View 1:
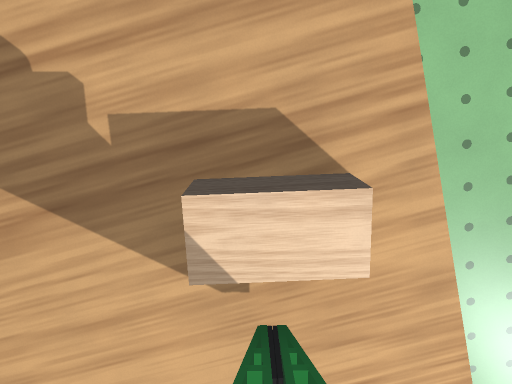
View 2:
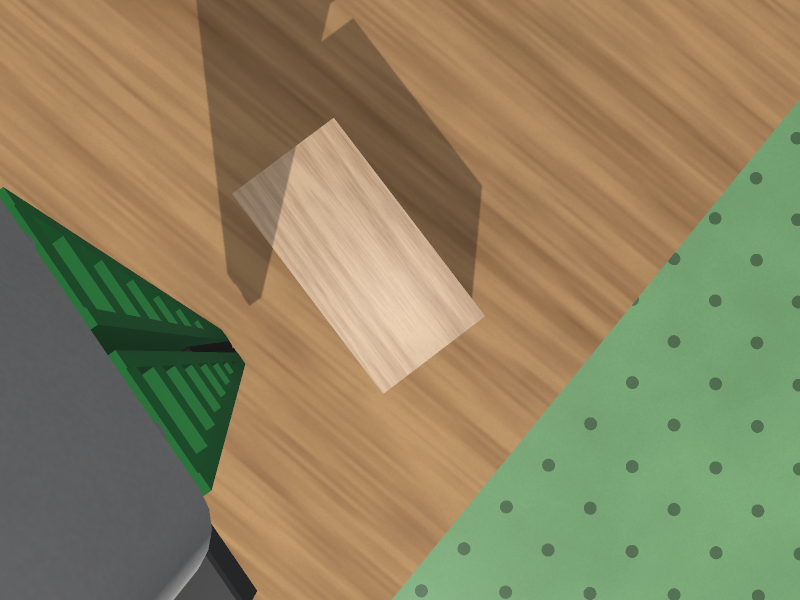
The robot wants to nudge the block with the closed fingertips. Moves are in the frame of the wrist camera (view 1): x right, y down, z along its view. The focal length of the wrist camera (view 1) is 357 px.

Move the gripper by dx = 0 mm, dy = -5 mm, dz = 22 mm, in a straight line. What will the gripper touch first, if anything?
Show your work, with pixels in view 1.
Path of the gripper's tip: [272, 329] to [269, 304]
Height above the table: 16 mm to -6 mm
After 17 mm, a finger hits the table at [269, 307].
Answer: The table

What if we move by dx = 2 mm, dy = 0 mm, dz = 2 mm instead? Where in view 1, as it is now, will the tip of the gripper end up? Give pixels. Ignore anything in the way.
[276, 327]

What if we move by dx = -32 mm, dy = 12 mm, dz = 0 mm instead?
[206, 355]
